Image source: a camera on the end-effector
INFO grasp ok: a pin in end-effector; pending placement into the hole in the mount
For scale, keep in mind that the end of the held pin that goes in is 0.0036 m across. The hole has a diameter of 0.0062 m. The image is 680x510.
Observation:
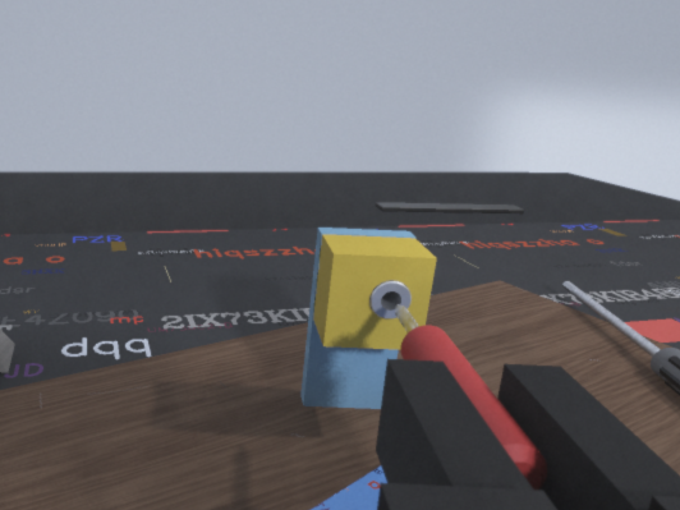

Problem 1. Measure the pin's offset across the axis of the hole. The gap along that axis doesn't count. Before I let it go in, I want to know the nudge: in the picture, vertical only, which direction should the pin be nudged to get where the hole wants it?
Down
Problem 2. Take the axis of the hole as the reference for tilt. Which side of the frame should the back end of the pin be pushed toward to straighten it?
Right
